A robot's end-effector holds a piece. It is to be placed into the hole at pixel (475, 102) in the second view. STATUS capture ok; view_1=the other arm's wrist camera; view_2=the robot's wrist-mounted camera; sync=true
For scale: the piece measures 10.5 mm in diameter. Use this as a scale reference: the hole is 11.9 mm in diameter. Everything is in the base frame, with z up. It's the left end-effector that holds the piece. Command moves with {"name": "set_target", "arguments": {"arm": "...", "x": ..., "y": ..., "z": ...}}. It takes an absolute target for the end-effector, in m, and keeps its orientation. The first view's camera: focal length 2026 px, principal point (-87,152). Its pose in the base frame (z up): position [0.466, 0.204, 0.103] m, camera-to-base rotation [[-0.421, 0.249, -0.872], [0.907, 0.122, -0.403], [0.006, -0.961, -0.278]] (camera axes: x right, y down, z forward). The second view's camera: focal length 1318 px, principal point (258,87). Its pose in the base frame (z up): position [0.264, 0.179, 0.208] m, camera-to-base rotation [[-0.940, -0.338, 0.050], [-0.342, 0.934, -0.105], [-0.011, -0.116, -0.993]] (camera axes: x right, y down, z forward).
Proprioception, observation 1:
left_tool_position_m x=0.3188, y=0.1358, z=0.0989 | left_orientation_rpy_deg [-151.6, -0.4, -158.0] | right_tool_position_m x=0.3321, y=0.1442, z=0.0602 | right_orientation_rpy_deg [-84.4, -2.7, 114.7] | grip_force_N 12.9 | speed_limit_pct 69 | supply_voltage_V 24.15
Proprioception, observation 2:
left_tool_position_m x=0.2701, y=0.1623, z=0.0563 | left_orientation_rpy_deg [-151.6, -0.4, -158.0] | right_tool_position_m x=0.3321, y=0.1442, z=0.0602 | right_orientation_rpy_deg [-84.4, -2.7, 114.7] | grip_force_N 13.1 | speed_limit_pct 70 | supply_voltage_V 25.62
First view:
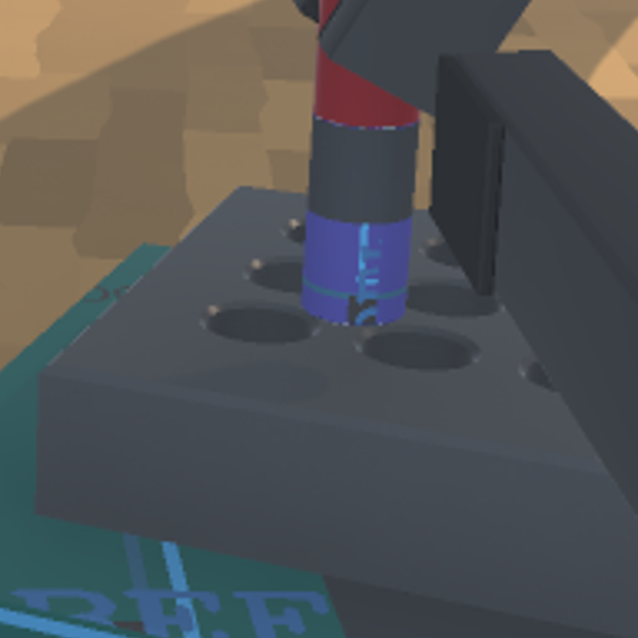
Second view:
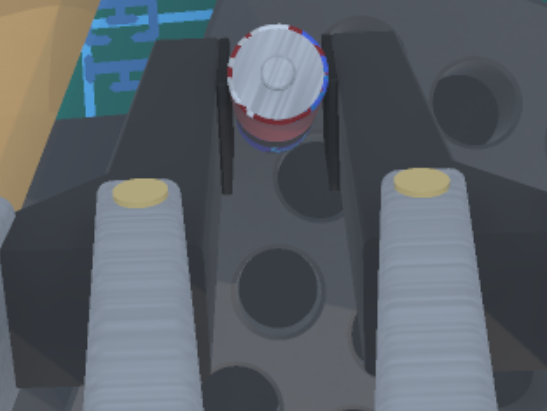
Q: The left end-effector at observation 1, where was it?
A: x=0.3188, y=0.1358, z=0.0989

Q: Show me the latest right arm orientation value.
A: [-84.4, -2.7, 114.7]

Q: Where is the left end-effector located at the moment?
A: x=0.2701, y=0.1623, z=0.0563

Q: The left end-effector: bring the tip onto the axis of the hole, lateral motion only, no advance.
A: {"name": "set_target", "arguments": {"arm": "left", "x": 0.2443, "y": 0.1505, "z": 0.0563}}
